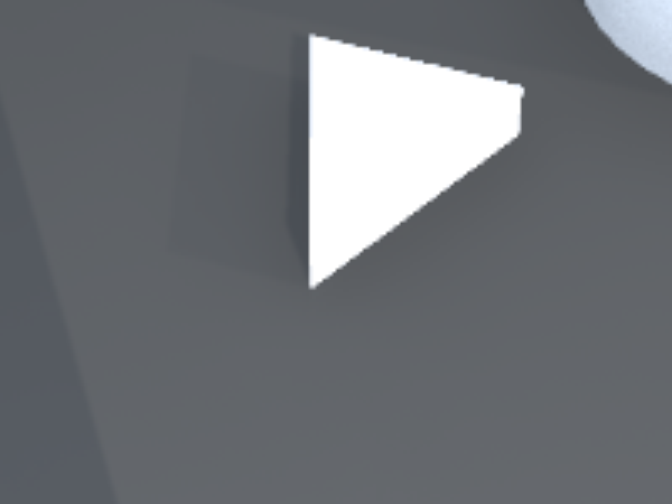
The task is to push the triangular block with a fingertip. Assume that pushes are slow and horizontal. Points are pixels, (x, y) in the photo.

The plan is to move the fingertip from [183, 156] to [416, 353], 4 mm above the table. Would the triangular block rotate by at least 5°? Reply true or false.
true
